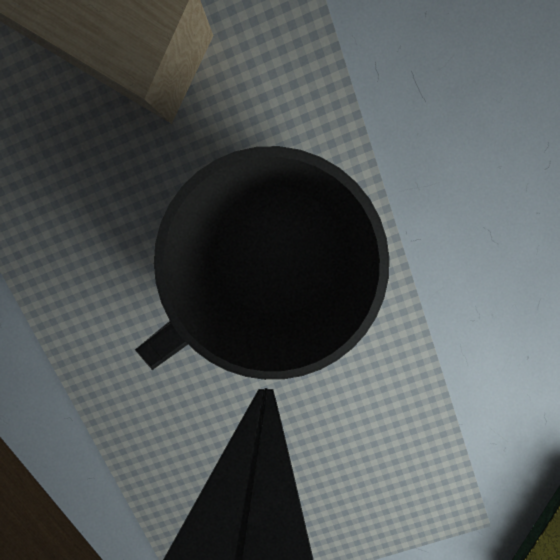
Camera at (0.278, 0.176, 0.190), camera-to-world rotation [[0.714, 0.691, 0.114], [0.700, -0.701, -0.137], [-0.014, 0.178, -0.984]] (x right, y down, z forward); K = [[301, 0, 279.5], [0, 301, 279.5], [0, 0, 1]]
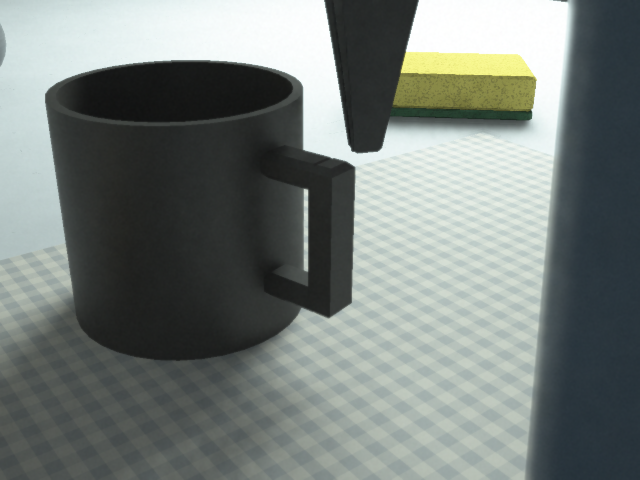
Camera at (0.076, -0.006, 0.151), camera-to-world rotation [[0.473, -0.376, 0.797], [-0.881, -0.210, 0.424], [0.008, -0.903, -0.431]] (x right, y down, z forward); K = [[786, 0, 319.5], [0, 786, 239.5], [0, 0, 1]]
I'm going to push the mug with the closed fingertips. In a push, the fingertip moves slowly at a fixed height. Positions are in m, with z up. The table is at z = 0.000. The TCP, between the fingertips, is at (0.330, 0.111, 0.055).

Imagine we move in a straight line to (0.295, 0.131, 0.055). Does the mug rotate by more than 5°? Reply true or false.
true

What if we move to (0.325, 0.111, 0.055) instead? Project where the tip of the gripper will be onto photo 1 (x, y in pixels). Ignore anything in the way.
(259, 391)

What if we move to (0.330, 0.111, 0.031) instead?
(268, 374)

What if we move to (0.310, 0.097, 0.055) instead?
(217, 389)

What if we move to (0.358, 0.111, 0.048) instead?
(305, 424)

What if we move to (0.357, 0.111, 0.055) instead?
(304, 432)

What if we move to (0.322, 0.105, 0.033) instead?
(252, 373)

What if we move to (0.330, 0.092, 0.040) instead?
(244, 404)
